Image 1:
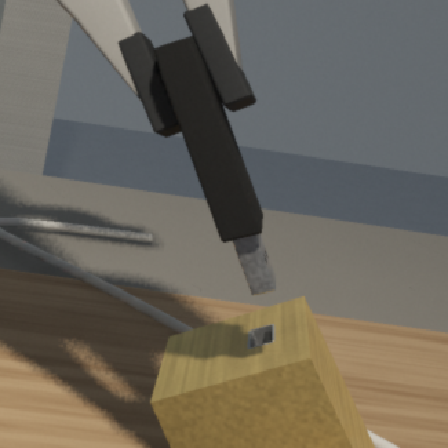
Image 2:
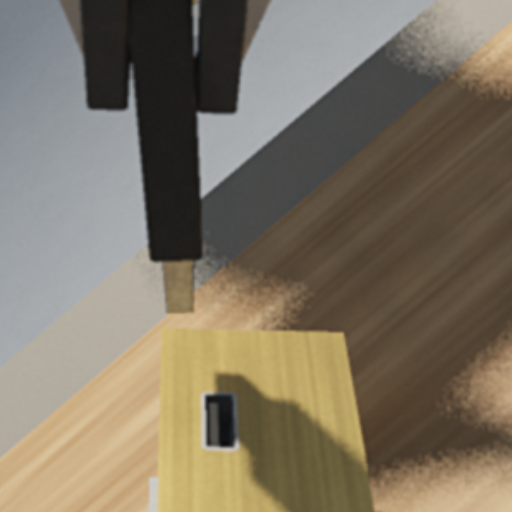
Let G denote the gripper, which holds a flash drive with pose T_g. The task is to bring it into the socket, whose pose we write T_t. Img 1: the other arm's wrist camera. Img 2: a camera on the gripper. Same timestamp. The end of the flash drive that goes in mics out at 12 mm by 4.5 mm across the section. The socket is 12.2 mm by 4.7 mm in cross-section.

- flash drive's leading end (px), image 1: (264, 286)
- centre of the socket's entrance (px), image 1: (261, 336)
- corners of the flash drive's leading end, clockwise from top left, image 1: (253, 281), (275, 276), (275, 291), (252, 296)
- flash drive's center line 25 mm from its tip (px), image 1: (221, 169)
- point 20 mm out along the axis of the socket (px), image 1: (221, 251)
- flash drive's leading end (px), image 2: (180, 290)
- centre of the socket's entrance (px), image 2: (219, 420)
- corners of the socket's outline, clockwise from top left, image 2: (204, 394), (232, 394), (235, 448), (205, 447)
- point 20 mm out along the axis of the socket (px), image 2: (227, 323)
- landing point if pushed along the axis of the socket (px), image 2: (178, 355)
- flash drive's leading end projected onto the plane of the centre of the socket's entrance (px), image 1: (294, 350)
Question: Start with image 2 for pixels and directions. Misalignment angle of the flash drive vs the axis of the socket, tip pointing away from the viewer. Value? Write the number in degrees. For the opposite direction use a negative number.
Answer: 1
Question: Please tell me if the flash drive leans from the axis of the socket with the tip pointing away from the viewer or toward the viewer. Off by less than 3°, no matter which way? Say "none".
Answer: none
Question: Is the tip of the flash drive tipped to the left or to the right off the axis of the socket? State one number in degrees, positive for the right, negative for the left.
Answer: 5
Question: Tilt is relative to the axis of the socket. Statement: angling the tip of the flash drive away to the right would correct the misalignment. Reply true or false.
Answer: false
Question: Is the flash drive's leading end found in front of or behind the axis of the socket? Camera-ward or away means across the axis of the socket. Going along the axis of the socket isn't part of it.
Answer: behind
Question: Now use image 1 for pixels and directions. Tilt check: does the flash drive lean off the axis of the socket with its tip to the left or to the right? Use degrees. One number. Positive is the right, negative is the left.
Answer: -5
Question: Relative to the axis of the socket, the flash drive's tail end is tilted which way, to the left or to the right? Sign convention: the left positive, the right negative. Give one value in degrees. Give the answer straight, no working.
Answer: -5
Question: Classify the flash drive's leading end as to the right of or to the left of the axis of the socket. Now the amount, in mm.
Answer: 4.8 mm right
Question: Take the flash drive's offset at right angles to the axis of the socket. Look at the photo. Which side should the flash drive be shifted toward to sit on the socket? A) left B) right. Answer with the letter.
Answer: A
